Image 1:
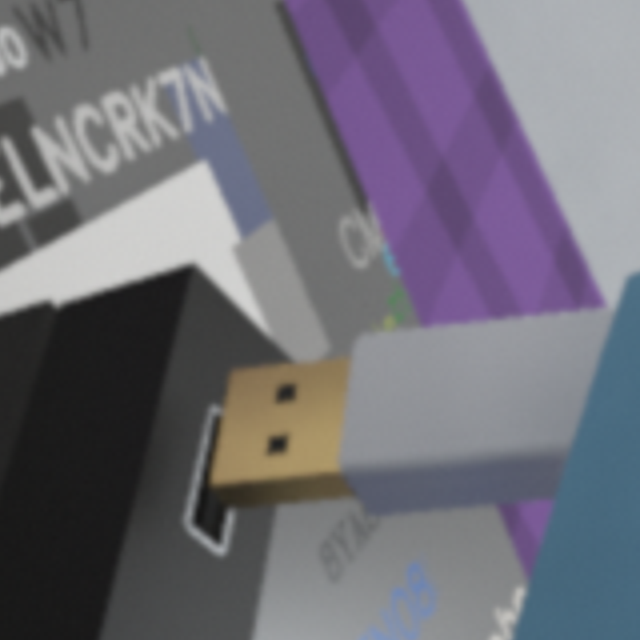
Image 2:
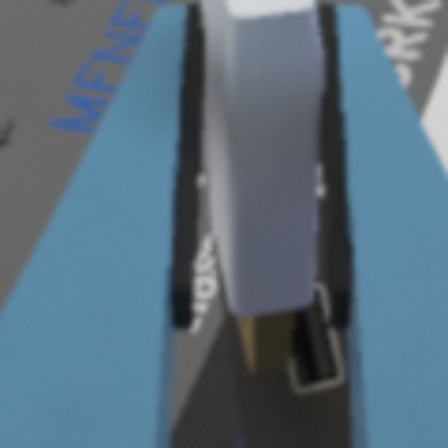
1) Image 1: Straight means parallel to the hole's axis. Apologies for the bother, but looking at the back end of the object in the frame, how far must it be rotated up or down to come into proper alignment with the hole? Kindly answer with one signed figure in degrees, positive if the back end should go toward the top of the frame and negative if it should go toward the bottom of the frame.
+8.6°

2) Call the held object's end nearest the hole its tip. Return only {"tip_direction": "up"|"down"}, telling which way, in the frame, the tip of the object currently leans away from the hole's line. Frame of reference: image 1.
{"tip_direction": "up"}

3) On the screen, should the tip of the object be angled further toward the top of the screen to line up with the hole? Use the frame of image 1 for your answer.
No

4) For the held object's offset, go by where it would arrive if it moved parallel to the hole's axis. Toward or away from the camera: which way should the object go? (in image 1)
Away from the camera

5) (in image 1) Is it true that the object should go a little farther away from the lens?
Yes

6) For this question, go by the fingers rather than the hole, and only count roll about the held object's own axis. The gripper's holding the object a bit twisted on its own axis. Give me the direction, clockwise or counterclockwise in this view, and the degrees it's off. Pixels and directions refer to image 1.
Counterclockwise, 11.3°

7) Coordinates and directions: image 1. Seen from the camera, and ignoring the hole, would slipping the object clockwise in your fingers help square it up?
Yes

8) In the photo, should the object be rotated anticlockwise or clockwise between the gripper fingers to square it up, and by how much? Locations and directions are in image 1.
It should be rotated 11.3° clockwise between the fingers.

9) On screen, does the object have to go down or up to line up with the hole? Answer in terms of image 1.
Down

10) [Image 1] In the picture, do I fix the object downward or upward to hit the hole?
Fix it downward in the picture.

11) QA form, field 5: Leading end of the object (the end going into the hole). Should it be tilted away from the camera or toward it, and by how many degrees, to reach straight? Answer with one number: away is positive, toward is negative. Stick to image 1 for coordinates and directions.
10.4°
